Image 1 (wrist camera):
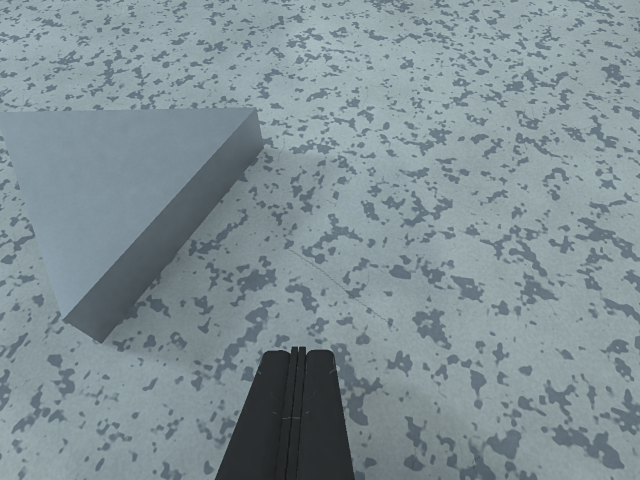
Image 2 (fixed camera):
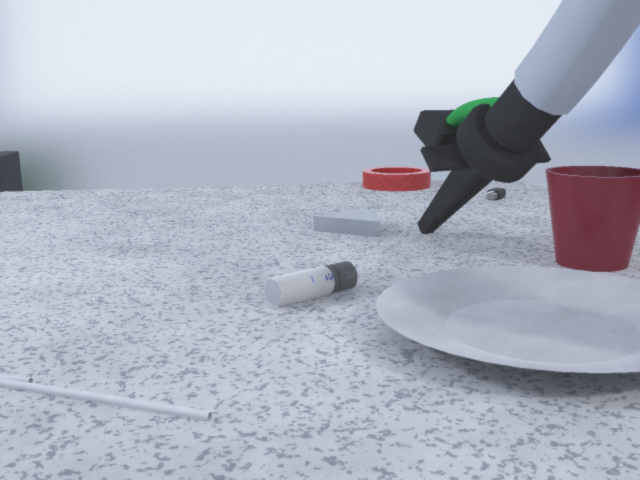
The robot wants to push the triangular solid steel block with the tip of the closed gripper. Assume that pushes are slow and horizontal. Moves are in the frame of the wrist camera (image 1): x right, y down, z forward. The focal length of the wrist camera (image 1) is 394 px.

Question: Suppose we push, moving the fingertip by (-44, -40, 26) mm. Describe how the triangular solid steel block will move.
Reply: It slides along with almost no turn.
